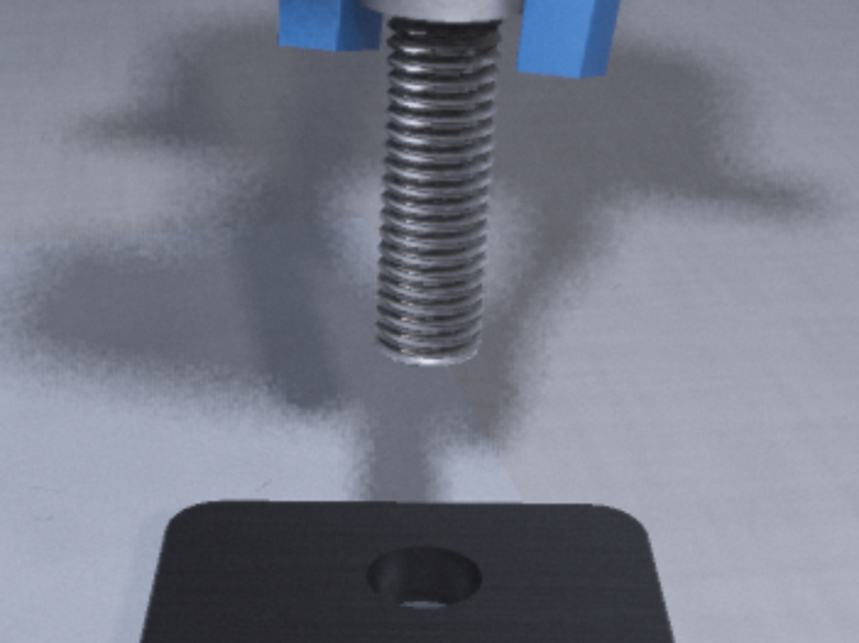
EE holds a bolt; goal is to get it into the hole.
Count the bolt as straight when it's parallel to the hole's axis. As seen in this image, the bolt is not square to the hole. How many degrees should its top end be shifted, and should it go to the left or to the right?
2 degrees, to the left

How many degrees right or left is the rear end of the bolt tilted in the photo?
2° right.

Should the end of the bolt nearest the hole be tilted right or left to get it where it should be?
right
